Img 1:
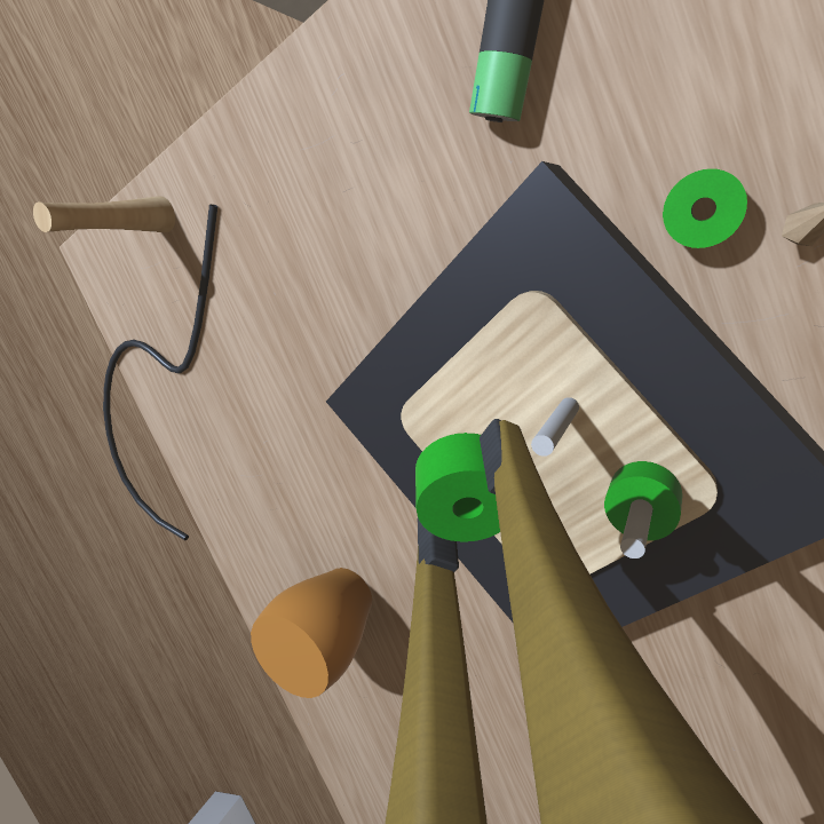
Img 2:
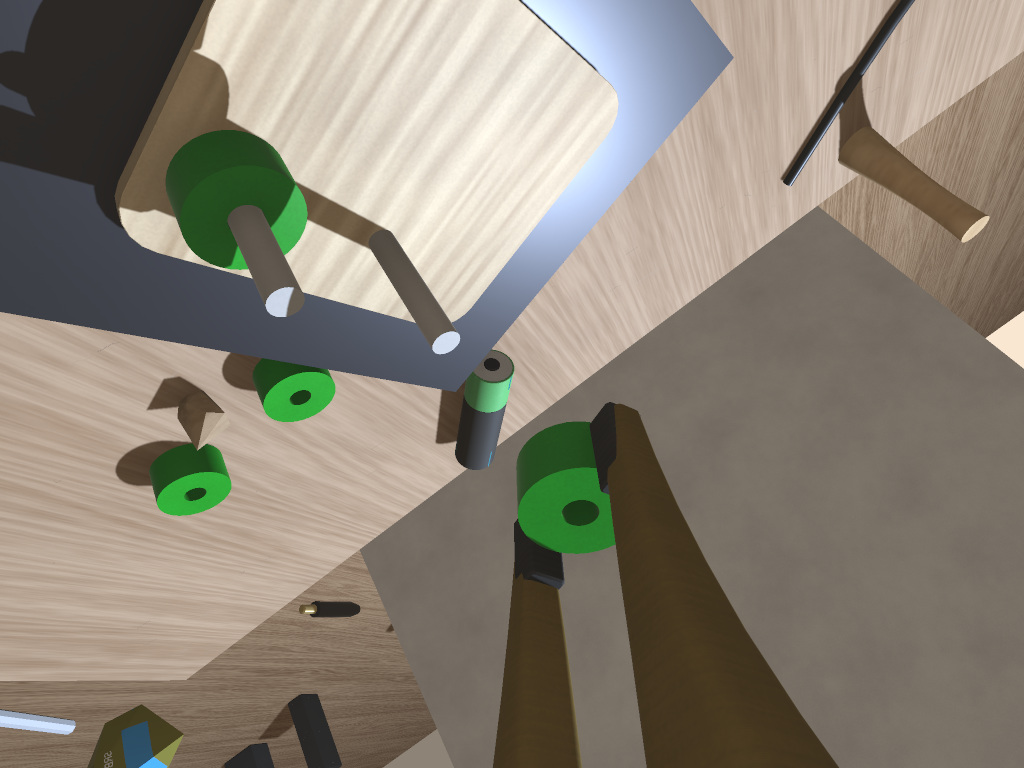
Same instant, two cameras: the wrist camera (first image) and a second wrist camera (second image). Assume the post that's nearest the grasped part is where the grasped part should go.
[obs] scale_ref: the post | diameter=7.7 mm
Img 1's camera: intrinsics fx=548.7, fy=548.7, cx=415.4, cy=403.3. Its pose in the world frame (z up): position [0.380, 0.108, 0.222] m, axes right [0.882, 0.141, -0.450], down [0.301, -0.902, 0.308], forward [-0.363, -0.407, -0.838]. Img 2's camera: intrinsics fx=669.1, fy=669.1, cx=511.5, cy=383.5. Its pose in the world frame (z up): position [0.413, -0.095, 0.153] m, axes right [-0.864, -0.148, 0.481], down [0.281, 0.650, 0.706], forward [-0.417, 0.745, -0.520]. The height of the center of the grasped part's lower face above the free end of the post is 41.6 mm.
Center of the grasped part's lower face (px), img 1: x=462, y=468
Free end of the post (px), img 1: x=542, y=445
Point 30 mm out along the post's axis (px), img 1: x=516, y=483
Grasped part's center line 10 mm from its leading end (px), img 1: x=466, y=494
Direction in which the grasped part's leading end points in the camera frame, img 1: [-0.02, -0.60, 0.80]
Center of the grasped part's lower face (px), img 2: x=574, y=465
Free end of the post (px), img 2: x=446, y=343
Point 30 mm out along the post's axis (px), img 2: x=503, y=432
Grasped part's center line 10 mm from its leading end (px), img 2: x=578, y=496
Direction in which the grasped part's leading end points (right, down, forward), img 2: [-0.02, -0.60, 0.80]
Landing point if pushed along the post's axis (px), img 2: x=490, y=343
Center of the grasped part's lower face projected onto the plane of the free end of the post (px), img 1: x=508, y=419

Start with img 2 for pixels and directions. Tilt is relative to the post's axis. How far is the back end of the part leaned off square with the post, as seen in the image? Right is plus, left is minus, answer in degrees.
-19°

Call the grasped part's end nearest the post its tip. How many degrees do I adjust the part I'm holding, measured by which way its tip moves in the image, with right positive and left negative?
-19°

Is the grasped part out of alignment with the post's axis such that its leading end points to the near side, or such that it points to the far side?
Far side

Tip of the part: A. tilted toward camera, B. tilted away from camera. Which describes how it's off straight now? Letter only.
B

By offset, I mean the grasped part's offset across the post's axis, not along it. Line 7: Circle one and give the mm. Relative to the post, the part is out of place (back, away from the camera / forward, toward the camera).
Back, away from the camera, 10.9 mm

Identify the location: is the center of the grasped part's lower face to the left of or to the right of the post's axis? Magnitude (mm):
Right, 9.4 mm

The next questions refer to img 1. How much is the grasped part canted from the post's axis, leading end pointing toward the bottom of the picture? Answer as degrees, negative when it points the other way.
-17

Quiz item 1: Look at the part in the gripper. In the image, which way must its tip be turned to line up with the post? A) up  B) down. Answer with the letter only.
B
